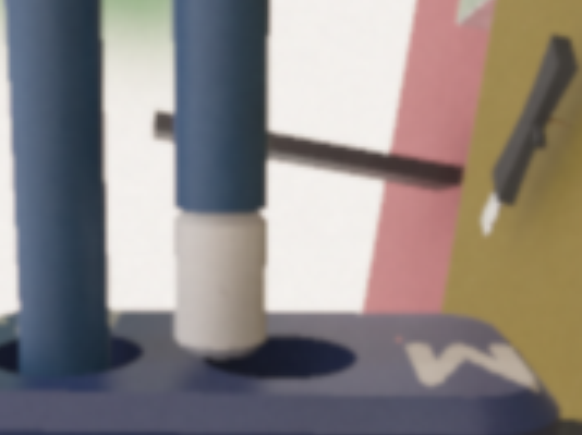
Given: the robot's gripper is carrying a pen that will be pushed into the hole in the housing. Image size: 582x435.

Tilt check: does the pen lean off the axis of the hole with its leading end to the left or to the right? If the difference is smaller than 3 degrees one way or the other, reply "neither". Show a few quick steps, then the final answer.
Leading end at (220, 347)
20 mm back along its center line: (221, 107)
If it were straight, that would be at (221, 107)
The difference has a component of 0.0 px to the right
At about 12.53 px/mm, that's 0.0 / 12.53 = 0.0 mm
Its rear end leans asin(0.0 / 20) = 0° that way
=> neither

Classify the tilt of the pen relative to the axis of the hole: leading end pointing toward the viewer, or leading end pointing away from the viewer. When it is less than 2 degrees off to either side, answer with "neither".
neither

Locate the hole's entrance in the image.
(280, 355)

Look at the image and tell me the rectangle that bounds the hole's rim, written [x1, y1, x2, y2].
[203, 334, 357, 379]

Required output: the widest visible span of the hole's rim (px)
154

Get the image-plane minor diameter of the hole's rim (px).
45

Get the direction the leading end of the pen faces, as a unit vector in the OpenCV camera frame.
[-0.02, 0.97, 0.25]

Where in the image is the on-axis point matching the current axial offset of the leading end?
(280, 343)

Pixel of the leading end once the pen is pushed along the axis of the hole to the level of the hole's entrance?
(220, 360)

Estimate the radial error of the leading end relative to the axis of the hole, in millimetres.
5.3

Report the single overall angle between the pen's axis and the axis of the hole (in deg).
0
